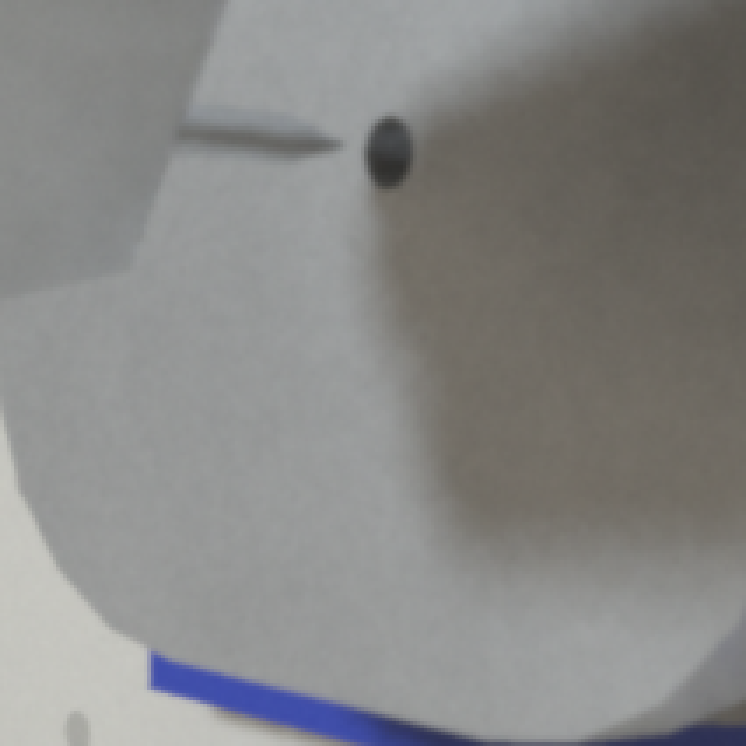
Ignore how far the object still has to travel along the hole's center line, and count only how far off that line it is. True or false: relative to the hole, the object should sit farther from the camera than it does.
False
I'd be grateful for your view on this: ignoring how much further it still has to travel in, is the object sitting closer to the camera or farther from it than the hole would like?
farther
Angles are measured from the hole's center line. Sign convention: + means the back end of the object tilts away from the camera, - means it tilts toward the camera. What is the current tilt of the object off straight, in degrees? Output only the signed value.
-4.5
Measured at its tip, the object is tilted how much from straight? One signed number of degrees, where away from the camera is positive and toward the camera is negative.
+4.5°
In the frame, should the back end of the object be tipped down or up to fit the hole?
down
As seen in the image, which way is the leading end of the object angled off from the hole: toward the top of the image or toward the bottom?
bottom
